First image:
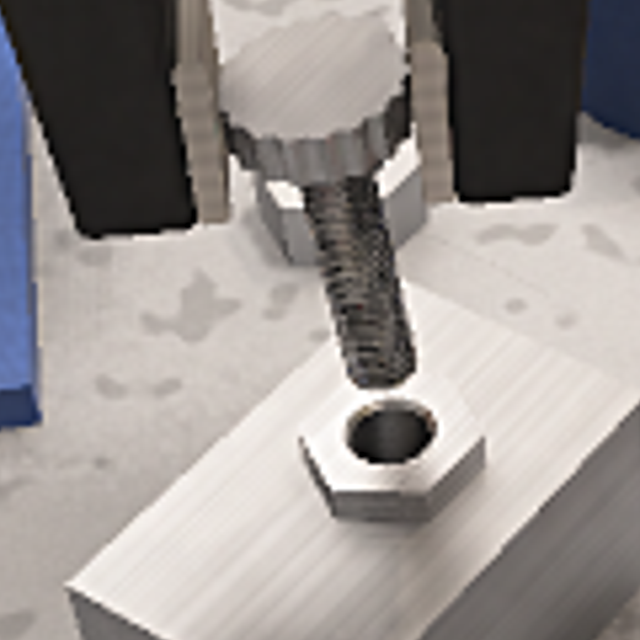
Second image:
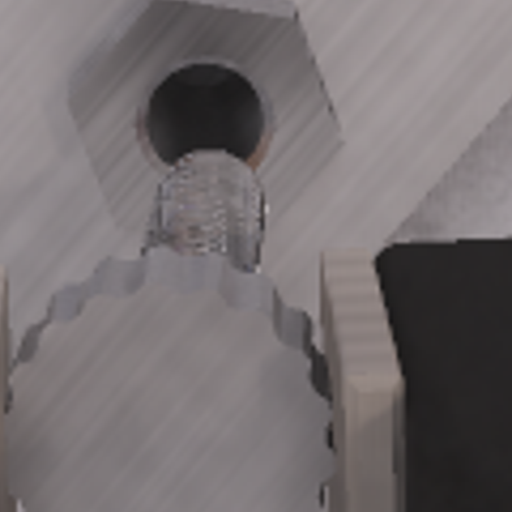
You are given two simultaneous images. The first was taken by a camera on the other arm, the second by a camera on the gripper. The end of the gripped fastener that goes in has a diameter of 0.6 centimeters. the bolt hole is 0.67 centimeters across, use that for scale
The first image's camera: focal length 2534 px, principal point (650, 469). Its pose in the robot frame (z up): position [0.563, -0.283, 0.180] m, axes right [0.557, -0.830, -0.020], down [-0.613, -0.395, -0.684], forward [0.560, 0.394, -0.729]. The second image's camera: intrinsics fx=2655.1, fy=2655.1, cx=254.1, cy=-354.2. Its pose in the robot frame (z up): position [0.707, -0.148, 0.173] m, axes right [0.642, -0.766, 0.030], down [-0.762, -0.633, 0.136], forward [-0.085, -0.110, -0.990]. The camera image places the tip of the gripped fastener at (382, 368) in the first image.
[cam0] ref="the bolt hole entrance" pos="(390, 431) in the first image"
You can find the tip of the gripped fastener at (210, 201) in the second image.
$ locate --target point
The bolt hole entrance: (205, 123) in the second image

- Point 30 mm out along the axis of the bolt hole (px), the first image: (352, 153)
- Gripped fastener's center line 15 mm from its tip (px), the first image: (349, 230)
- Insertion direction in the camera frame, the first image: [0.02, 0.68, 0.73]
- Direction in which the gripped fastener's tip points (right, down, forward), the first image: [0.10, 0.67, 0.73]
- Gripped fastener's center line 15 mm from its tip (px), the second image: (190, 309)
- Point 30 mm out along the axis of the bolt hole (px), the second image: (212, 331)
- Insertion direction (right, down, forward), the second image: [-0.03, -0.14, 0.99]
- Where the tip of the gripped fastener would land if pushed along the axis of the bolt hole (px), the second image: (208, 148)
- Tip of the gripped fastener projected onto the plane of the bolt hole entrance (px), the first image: (393, 443)
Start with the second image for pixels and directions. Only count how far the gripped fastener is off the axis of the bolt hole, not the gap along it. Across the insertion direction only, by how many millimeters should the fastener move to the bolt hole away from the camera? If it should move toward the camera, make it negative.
-1.4 mm
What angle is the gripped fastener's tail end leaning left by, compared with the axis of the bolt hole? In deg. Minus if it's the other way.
4
